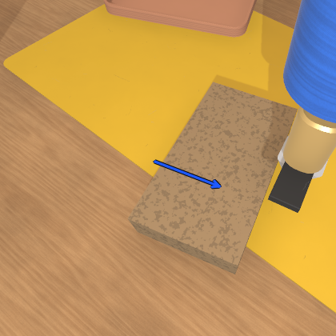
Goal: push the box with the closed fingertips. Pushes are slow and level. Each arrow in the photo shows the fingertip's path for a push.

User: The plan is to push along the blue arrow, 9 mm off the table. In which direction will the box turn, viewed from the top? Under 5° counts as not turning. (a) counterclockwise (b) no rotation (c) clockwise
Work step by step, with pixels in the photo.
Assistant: The push goes from (155, 161) to (219, 186).
In the photo, it goes mostly right.
The center of mass is at (222, 166).
The push's line passes below the center of mass.
Pushing right, below the center of mass, turns it counterclockwise.
Answer: a
